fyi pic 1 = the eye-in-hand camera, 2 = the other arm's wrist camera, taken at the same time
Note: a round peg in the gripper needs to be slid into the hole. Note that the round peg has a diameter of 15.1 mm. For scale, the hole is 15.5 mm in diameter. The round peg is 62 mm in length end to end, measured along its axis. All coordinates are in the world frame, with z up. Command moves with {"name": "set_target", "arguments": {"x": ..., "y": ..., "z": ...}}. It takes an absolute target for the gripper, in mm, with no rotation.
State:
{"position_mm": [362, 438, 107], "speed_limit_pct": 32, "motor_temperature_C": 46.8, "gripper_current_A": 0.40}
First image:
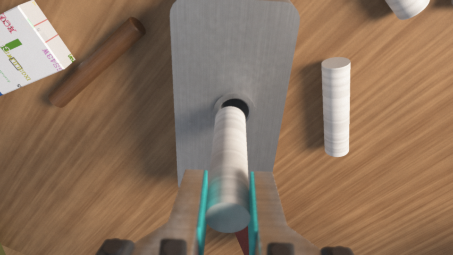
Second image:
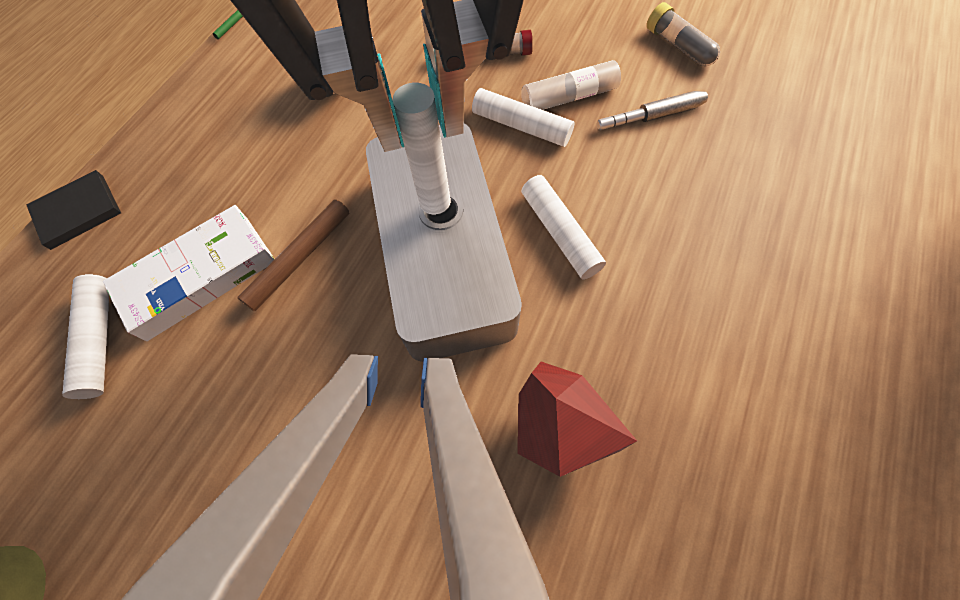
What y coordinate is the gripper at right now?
438 mm
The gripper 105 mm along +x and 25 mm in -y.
{"name": "set_target", "arguments": {"x": 467, "y": 413, "z": 107}}
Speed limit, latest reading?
32%
